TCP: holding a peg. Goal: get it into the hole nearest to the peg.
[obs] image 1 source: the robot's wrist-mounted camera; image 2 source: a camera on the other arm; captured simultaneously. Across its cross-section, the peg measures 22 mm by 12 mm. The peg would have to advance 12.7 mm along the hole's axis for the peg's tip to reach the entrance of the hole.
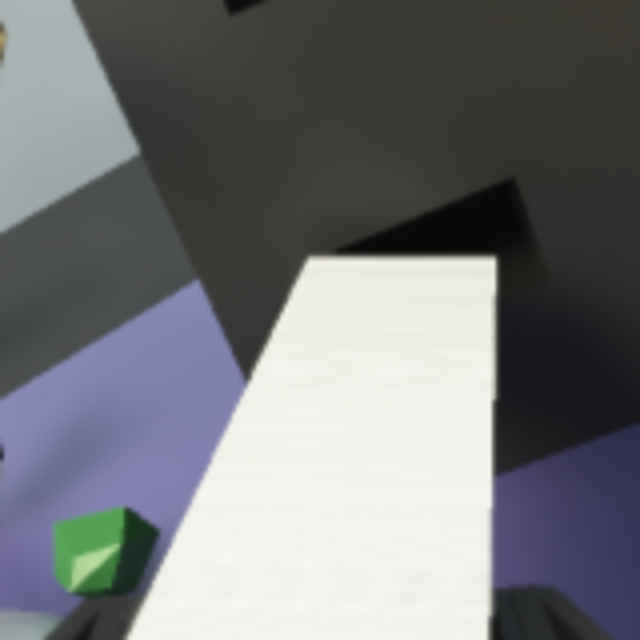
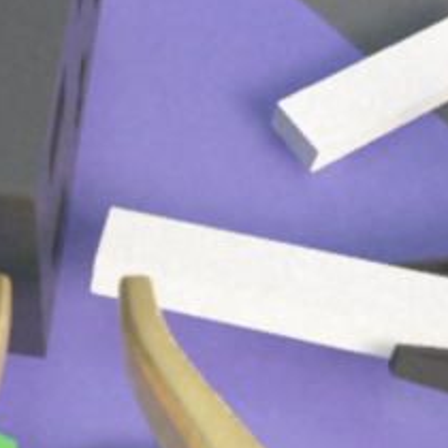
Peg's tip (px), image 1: (401, 306)
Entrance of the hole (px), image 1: (443, 265)
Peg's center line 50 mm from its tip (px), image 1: (365, 470)
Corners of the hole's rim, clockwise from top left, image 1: (333, 250), (514, 175), (552, 279), (375, 350)
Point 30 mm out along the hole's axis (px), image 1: (459, 327)
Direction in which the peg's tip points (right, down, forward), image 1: [0.14, -0.40, 0.91]
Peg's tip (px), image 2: (101, 248)
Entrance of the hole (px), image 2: (58, 224)
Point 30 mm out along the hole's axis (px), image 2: (166, 237)
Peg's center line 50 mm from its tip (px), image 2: (284, 288)
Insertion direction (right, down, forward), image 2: [-0.99, -0.12, 0.07]
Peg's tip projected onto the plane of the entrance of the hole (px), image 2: (55, 243)
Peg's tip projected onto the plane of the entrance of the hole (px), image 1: (398, 281)
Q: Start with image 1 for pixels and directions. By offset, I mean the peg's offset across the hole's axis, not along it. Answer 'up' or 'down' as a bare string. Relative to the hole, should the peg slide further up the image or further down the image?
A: up
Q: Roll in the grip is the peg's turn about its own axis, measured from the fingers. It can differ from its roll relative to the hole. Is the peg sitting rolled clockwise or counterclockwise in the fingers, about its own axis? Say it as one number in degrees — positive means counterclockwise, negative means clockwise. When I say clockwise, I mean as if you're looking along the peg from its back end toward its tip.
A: 0
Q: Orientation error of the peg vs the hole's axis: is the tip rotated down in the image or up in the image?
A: Up
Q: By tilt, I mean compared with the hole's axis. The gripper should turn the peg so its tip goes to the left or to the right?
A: So the tip goes to the left.
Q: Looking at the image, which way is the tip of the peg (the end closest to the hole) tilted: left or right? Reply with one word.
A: right
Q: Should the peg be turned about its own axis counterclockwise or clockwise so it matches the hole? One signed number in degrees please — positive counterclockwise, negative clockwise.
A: 21
